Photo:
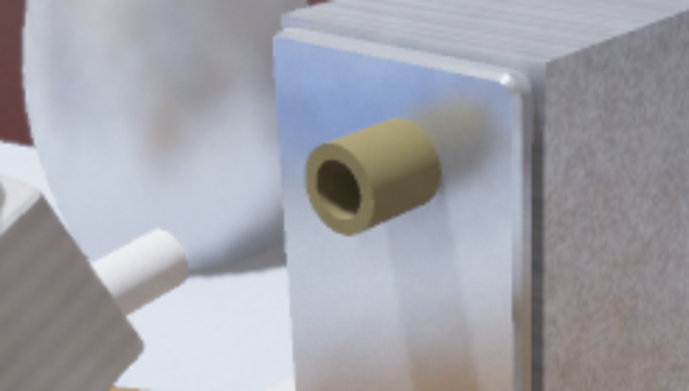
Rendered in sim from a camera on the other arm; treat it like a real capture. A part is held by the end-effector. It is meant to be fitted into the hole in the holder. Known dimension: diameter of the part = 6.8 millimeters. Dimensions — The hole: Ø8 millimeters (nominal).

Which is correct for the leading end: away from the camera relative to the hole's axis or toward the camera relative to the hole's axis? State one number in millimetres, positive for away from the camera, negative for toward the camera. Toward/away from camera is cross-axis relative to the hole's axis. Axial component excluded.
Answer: -0.1

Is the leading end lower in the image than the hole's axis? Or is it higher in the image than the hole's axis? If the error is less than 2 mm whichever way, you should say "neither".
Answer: neither
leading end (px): (167, 257)
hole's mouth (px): (338, 189)
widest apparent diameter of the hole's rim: 63 px
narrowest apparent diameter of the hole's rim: 41 px
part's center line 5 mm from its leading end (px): (134, 276)
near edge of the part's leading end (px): (183, 251)
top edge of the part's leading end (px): (154, 230)
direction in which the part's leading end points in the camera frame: [0.67, -0.33, 0.66]
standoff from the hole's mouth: 27.3 mm
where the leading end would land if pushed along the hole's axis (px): (337, 188)
